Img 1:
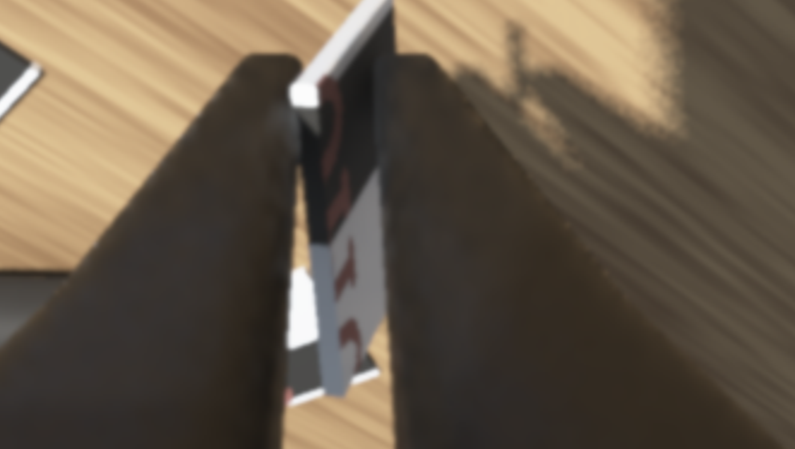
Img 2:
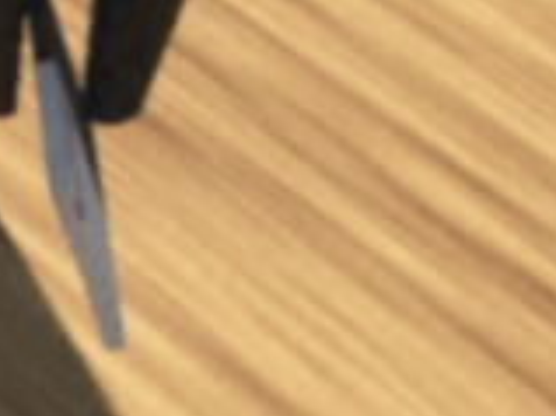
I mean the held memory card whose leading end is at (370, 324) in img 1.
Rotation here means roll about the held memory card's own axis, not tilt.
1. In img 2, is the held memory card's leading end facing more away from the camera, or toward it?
Toward

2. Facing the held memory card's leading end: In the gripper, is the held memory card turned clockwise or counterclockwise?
Counterclockwise

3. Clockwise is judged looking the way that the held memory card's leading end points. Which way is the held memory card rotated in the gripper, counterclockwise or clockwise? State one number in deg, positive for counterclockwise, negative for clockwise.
-18
